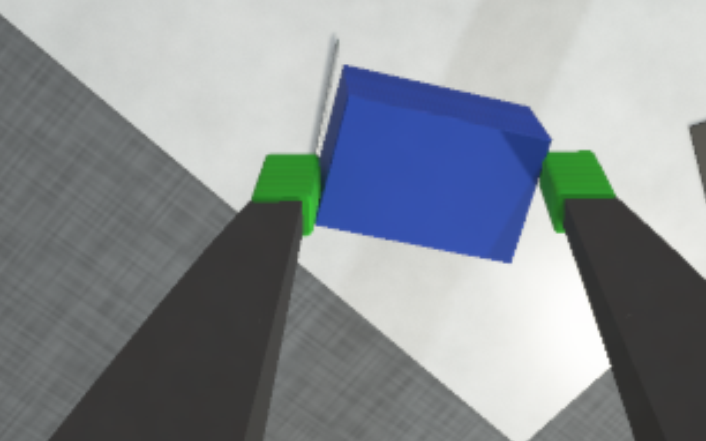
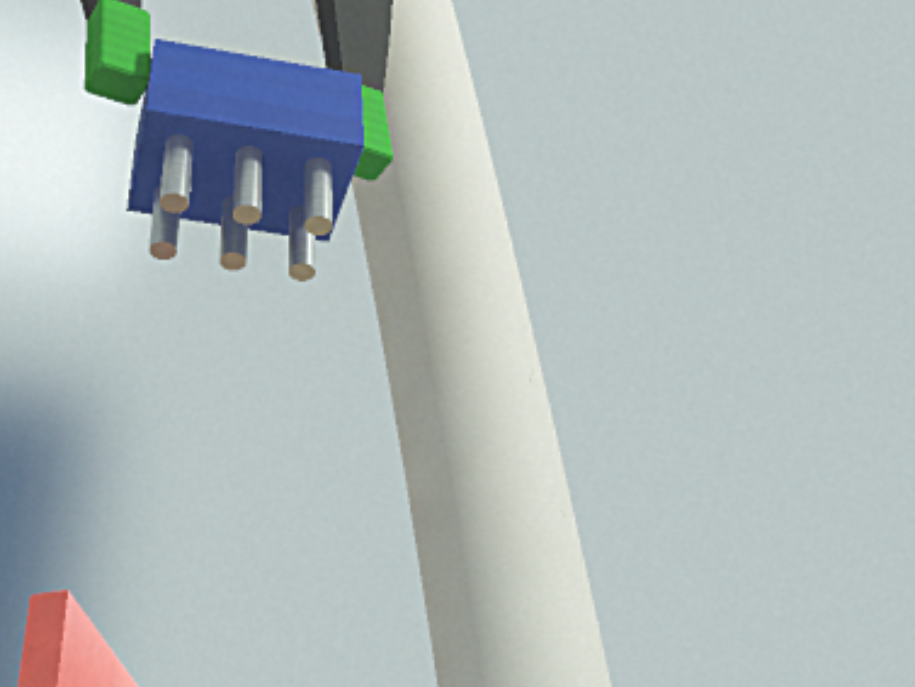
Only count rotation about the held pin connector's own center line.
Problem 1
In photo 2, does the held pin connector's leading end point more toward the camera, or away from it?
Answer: toward
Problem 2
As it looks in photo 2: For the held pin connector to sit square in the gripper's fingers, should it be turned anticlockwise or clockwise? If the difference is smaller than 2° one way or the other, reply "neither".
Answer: clockwise
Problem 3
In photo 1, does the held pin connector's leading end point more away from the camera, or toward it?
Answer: away
